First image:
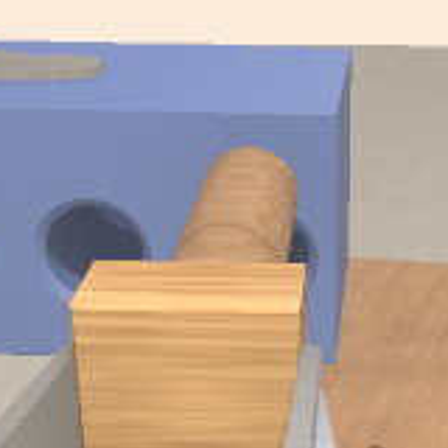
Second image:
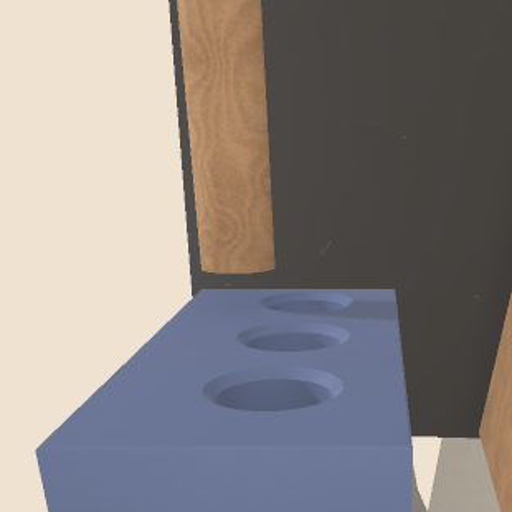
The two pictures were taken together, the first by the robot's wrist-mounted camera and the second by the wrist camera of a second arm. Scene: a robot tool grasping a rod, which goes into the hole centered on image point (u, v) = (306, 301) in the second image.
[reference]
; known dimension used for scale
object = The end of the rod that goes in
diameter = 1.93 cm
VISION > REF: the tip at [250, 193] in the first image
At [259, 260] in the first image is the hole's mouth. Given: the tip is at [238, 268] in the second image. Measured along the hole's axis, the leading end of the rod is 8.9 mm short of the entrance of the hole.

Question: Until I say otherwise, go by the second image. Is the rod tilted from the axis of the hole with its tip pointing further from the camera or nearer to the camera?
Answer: Nearer
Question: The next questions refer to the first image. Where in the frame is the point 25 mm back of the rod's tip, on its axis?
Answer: [239, 234]
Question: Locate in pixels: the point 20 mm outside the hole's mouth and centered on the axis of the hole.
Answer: [248, 294]
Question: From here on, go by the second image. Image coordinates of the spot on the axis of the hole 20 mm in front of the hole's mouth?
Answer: [303, 224]
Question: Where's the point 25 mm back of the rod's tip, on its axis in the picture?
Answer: [231, 166]
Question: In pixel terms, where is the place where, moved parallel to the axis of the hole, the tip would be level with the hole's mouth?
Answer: [241, 301]
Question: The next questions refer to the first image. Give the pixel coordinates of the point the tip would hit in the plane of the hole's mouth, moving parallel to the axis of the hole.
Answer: [255, 180]
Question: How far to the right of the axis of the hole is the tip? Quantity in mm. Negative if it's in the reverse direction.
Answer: -6.1
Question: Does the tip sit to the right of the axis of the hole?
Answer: No
